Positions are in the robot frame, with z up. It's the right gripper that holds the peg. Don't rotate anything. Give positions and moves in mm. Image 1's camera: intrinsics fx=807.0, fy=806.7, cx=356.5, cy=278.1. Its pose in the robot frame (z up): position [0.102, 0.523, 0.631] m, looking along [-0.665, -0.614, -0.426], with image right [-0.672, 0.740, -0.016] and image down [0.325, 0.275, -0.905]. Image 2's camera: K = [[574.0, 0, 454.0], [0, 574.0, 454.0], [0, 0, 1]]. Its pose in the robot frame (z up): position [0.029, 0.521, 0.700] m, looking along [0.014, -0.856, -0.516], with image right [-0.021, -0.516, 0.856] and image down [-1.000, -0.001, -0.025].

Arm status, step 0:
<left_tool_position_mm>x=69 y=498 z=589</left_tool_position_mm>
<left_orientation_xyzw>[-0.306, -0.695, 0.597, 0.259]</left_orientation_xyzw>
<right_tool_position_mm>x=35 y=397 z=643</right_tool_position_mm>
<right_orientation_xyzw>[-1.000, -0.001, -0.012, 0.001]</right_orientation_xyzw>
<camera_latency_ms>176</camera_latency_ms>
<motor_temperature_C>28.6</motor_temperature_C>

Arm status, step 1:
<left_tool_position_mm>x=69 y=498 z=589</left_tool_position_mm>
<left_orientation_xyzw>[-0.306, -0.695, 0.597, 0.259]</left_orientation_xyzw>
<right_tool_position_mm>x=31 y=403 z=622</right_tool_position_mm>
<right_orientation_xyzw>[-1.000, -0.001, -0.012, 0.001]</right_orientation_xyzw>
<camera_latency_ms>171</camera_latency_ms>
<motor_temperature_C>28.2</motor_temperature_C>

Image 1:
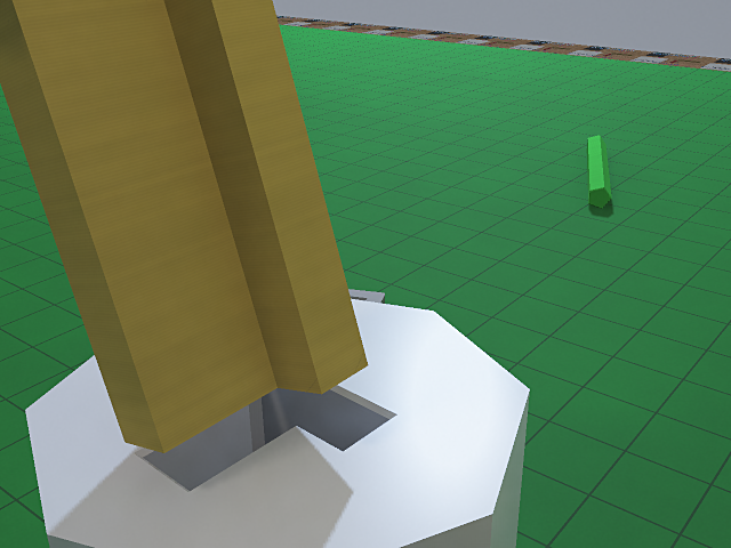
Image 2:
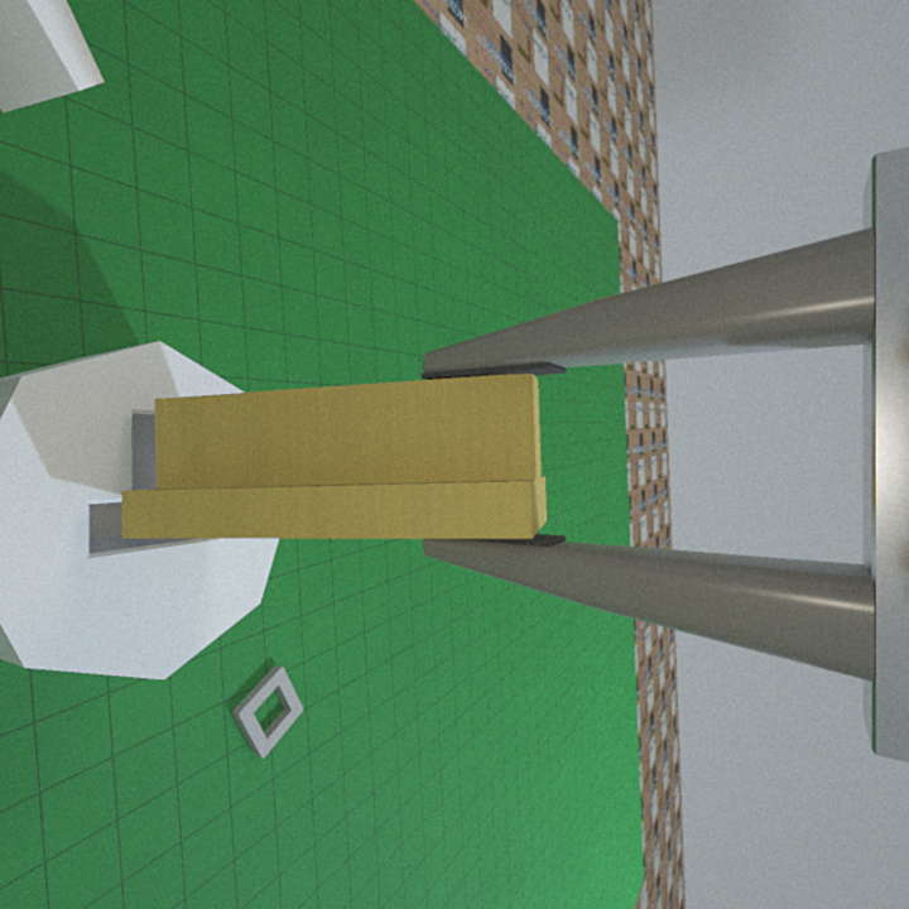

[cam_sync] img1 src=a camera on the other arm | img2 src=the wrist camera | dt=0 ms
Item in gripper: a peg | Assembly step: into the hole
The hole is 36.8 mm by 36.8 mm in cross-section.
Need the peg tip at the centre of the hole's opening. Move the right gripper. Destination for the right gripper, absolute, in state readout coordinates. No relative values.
x=27 y=403 z=615
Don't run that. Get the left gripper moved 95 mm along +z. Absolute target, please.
x=69 y=498 z=684
